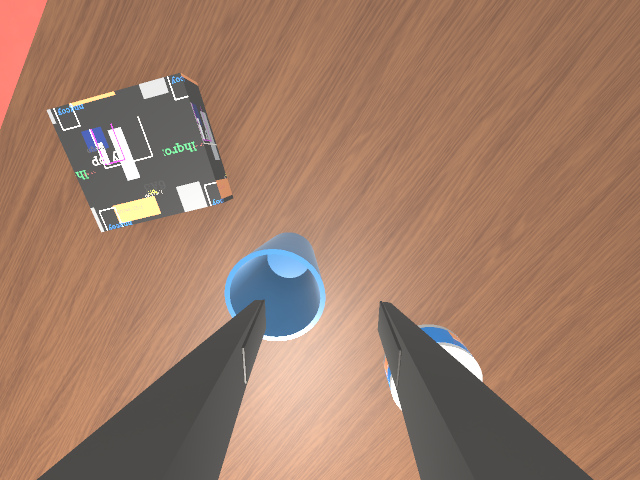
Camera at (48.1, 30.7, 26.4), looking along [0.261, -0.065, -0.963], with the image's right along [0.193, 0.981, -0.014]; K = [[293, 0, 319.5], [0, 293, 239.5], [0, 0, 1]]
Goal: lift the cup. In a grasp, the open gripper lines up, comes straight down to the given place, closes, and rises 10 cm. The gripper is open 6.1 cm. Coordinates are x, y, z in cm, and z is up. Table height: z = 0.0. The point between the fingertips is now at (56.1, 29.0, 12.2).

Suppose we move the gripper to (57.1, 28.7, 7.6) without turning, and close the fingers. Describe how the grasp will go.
It's held firmly, and lifts cleanly.

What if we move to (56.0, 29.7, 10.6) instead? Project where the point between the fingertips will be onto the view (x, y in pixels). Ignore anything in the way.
(333, 298)

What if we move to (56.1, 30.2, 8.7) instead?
(339, 284)

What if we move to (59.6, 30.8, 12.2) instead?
(364, 363)

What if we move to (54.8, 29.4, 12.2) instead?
(324, 291)

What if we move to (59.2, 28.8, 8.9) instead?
(327, 330)

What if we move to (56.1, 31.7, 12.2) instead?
(370, 306)

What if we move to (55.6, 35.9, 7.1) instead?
(418, 254)

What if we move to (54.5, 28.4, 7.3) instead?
(308, 260)
